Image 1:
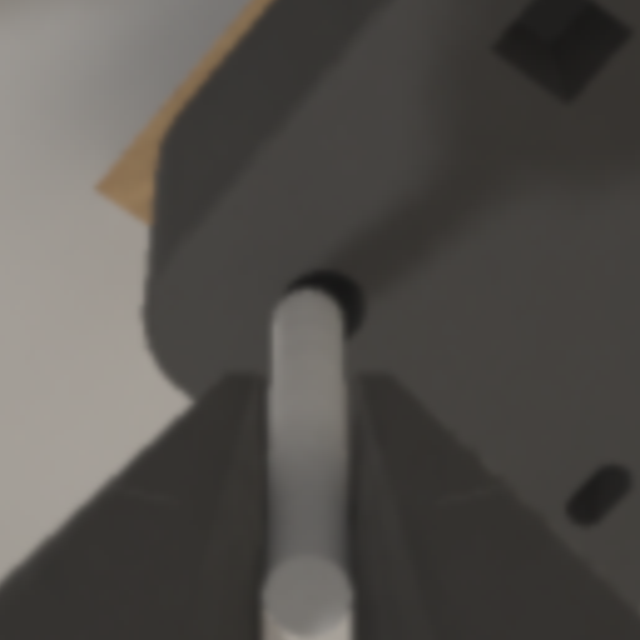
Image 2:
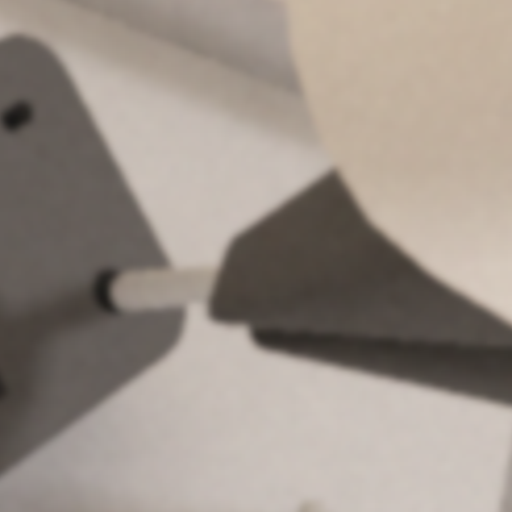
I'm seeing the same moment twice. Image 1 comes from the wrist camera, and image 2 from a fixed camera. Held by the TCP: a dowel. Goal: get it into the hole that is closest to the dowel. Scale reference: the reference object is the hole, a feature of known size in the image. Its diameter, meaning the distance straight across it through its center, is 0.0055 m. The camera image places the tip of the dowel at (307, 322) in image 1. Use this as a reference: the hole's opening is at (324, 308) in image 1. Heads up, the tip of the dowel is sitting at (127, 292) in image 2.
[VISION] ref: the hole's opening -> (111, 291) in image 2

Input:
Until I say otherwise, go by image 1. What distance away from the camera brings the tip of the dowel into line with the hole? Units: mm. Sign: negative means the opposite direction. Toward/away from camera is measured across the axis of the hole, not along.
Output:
0

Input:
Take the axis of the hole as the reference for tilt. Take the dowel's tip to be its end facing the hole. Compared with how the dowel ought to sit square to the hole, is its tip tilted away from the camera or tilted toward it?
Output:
Away from the camera

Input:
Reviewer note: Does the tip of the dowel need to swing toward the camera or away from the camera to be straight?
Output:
The tip needs to swing 10° toward the camera.

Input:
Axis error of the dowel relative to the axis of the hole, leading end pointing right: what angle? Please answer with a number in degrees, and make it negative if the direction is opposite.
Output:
1

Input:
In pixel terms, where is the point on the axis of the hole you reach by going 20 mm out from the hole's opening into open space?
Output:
(333, 501)

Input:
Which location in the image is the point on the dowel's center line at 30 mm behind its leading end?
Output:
(307, 554)

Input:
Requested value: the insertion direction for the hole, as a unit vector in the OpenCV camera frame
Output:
[-0.02, -0.34, 0.94]

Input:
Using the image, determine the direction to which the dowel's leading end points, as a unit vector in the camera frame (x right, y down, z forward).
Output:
[0.00, -0.18, 0.98]

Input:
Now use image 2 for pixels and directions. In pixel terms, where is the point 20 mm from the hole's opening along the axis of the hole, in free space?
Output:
(221, 251)

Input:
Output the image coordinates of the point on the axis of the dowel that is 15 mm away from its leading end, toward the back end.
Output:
(206, 283)

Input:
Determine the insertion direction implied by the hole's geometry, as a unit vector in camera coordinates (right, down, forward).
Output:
[-0.60, 0.29, 0.74]

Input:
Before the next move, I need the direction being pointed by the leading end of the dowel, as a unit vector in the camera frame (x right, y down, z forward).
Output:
[-0.57, 0.14, 0.81]

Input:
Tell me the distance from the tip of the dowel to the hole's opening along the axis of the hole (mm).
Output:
2 mm

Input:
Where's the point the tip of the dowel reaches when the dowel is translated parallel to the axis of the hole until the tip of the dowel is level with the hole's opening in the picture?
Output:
(118, 295)

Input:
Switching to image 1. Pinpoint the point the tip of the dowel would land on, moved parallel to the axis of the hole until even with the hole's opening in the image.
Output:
(307, 308)

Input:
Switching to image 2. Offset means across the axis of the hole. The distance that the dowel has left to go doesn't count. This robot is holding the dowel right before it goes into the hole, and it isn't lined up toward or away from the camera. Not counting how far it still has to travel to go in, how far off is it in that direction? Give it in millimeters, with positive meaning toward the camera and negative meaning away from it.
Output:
-1 mm

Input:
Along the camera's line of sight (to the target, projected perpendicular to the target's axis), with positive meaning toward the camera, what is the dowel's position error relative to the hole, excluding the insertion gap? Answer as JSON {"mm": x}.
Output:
{"mm": -1}
